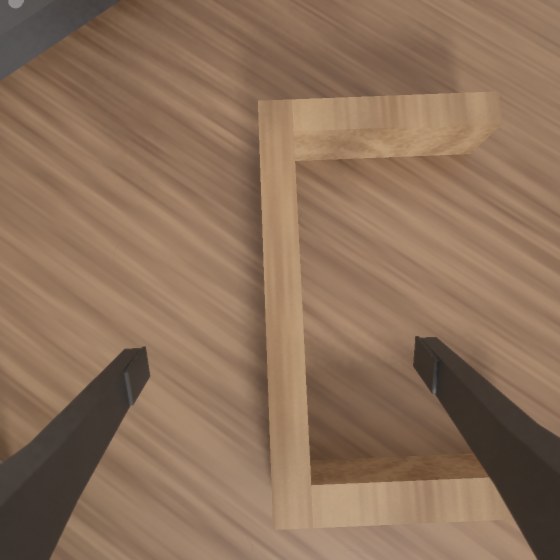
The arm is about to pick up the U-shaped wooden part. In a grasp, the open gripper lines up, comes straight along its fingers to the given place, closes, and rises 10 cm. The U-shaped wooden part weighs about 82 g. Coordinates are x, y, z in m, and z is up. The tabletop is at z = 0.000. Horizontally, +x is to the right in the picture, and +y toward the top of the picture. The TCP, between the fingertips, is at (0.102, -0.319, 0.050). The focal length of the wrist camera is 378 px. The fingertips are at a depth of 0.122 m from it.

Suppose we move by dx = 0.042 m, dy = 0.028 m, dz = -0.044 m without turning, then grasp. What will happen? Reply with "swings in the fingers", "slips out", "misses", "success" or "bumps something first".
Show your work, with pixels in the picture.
Open fingertips: (279, 291) and (471, 284)
Their height above the table: 0.007 m
Way in: a finger hits the U-shaped wooden part at (280, 325).
Answer: bumps something first

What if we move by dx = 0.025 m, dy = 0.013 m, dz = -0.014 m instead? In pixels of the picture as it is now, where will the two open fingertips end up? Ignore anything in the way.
(230, 321) and (465, 312)

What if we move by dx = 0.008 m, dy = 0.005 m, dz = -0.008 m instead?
(179, 345) and (427, 336)

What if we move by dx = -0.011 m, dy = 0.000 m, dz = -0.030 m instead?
(145, 356) and (359, 347)
